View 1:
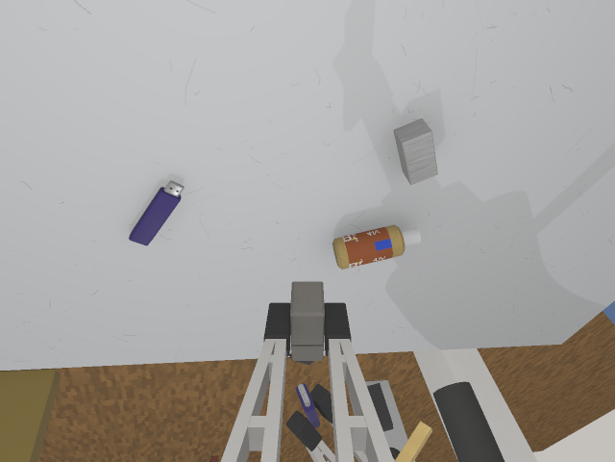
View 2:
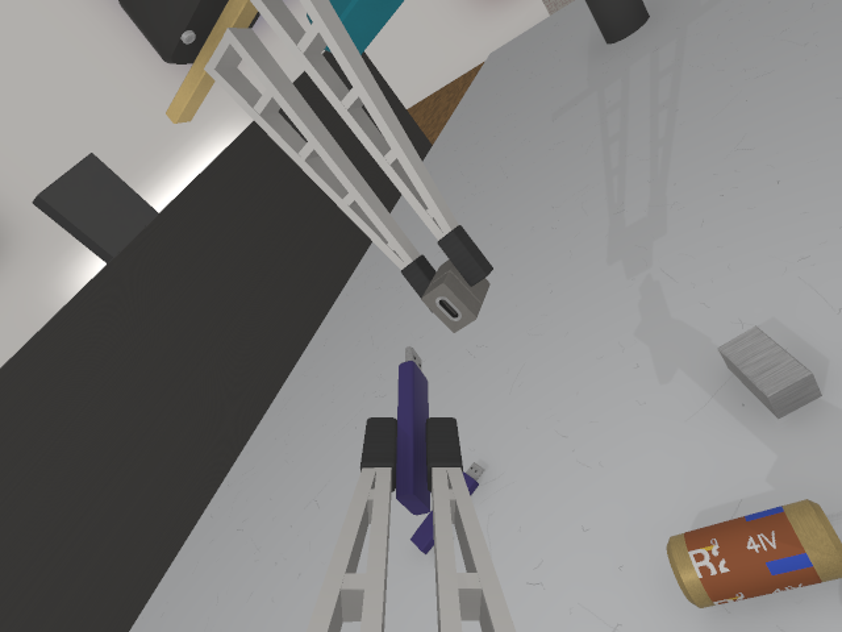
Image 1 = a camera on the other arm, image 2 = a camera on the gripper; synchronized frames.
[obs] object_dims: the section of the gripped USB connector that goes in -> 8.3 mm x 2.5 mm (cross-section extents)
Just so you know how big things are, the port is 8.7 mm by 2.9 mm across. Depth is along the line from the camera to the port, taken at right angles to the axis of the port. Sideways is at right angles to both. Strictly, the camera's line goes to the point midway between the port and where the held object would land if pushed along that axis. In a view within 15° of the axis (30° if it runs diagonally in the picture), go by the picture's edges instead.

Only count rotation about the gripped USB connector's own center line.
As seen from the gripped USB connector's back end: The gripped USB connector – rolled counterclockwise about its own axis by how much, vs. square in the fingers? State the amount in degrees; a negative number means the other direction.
25

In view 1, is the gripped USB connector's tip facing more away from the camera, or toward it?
toward

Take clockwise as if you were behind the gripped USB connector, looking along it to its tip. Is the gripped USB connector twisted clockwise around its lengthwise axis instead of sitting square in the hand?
no

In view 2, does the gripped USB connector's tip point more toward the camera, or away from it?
away
